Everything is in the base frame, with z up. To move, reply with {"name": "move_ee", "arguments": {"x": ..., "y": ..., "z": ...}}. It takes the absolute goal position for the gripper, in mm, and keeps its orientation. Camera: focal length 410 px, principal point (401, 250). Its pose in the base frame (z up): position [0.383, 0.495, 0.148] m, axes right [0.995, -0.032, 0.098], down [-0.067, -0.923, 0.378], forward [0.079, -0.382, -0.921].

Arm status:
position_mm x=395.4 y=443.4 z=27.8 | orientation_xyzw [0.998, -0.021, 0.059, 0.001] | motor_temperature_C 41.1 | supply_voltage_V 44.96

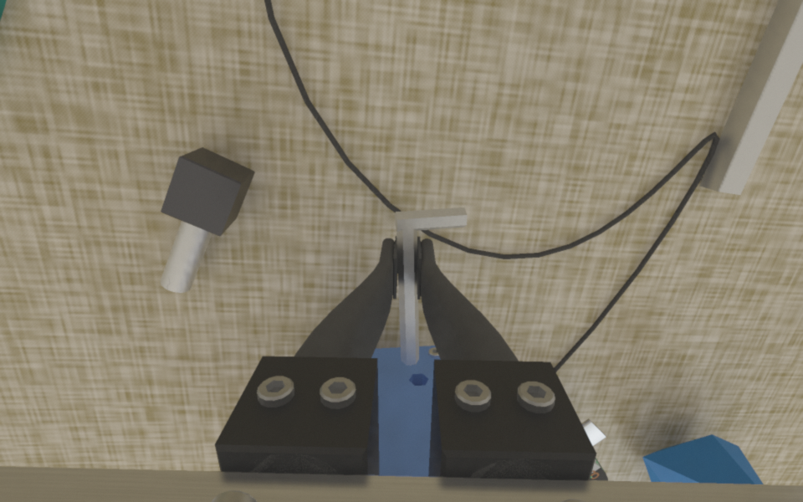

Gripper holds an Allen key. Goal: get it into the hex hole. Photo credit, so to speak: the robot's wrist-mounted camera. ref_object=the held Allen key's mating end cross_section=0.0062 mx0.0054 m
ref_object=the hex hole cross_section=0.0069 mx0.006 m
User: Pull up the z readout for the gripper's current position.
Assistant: 27.8 mm
